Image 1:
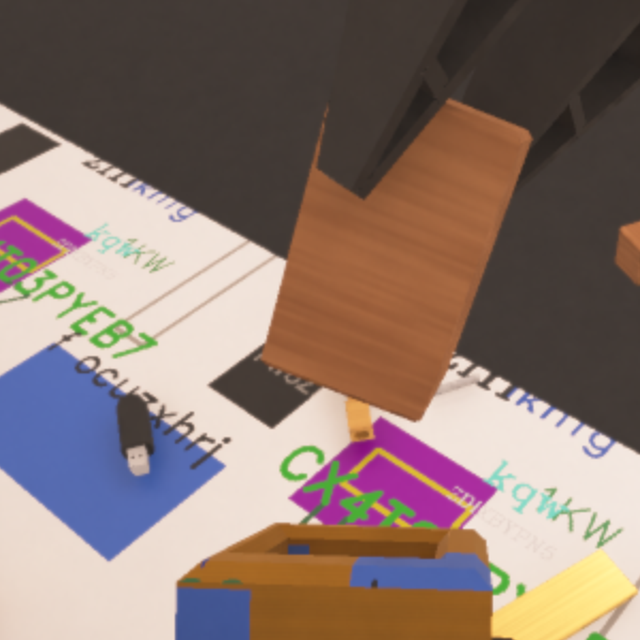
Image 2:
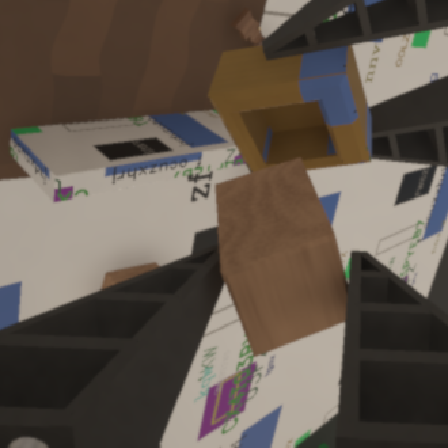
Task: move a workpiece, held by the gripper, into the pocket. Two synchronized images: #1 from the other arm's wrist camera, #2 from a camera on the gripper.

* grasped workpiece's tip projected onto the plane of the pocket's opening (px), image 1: (355, 537)
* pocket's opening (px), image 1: (352, 540)
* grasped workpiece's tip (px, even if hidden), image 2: (269, 205)
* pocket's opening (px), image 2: (289, 139)
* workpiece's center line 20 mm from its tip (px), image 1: (398, 254)
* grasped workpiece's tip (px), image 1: (360, 371)
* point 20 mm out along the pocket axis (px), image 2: (281, 186)
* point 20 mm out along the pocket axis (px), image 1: (356, 414)
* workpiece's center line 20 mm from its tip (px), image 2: (279, 242)
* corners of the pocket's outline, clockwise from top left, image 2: (237, 116), (317, 104), (337, 160), (264, 169)

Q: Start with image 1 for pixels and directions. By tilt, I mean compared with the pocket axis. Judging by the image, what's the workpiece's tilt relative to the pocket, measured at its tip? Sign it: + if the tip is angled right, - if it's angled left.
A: -14.7°

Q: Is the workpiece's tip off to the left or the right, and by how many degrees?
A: The left, 14.7°

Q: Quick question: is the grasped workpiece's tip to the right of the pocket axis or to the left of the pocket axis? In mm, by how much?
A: 0.4 mm right

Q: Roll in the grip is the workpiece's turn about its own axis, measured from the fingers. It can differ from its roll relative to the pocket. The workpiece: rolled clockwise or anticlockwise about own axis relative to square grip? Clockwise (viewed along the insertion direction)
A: anticlockwise
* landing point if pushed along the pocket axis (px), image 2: (281, 140)

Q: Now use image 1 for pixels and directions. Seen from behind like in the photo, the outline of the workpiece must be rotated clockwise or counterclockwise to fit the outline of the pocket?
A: counterclockwise

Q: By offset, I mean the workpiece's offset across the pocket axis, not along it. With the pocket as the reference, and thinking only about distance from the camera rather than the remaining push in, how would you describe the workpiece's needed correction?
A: Closer to the camera

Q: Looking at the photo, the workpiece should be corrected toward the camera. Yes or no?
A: Yes

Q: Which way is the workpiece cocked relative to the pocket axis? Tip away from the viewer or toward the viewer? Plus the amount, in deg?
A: 24.9° away
